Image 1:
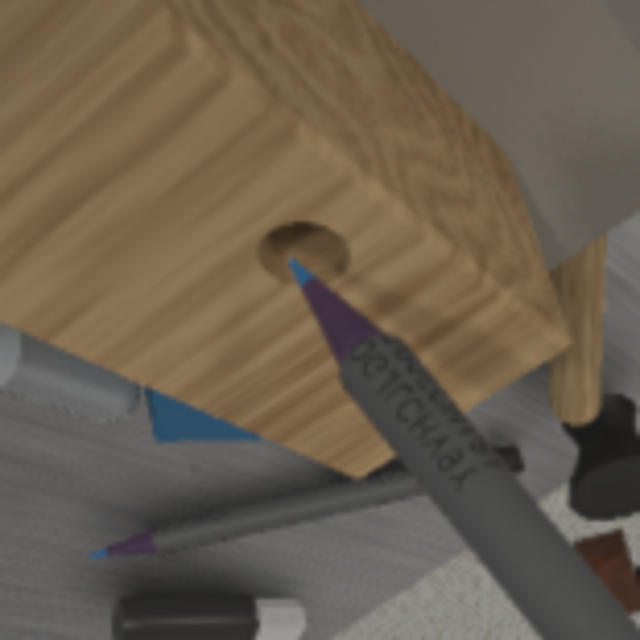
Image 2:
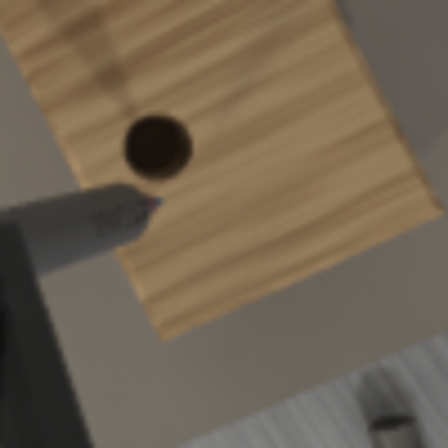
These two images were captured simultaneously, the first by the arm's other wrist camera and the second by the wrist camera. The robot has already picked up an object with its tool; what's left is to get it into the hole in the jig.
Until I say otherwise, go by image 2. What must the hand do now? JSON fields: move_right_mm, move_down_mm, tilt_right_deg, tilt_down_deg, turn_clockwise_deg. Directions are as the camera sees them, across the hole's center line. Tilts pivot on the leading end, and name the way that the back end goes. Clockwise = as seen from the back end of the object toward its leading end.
{"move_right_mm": -0.4, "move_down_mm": -8.4, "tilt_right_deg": 19, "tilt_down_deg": -2, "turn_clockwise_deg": 0}
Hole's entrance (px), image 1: [305, 255]
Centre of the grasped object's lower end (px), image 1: [291, 262]
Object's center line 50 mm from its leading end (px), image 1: [525, 552]
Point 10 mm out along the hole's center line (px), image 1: [321, 316]
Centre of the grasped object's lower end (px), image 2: [160, 201]
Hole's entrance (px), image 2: [157, 147]
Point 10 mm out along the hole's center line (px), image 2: [159, 148]
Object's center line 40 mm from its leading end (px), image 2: [64, 230]
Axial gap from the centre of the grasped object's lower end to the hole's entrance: 8.6 mm
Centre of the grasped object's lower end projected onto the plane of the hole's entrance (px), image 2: [158, 197]
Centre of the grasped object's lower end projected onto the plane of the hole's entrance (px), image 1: [277, 207]
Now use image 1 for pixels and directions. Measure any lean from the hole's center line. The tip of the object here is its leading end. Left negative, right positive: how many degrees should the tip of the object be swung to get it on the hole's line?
19°
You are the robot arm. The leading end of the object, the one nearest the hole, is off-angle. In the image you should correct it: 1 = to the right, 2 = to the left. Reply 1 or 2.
1
